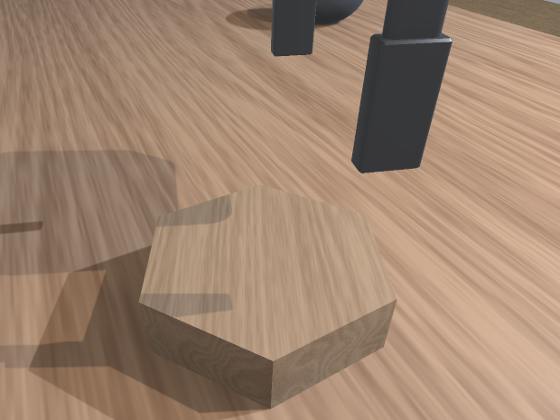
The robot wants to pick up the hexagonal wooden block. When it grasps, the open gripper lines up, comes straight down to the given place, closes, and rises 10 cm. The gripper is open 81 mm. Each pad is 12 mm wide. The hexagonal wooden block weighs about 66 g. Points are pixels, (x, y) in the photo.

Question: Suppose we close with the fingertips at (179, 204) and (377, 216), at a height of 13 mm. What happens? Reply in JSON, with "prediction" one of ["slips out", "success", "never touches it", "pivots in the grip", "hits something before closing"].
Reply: {"prediction": "slips out"}
